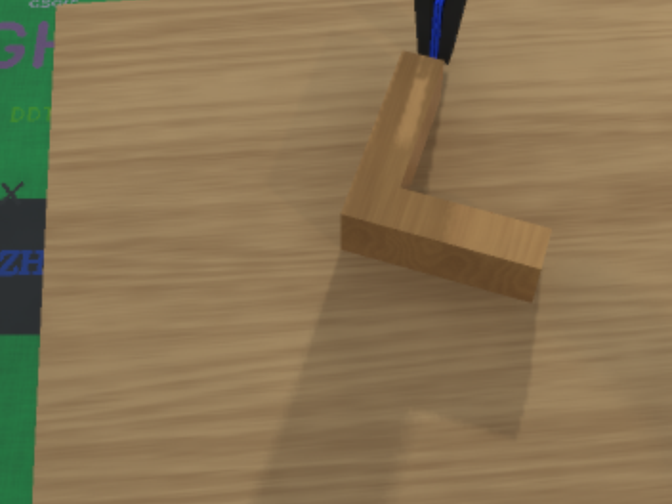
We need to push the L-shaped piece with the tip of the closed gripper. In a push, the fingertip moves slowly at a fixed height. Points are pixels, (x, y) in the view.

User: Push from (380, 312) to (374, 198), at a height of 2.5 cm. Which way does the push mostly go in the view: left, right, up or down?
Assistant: up

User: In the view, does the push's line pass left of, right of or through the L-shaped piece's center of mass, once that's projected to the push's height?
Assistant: Left of it

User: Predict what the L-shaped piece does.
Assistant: It slides, and turns clockwise by about 10° (seen from above).
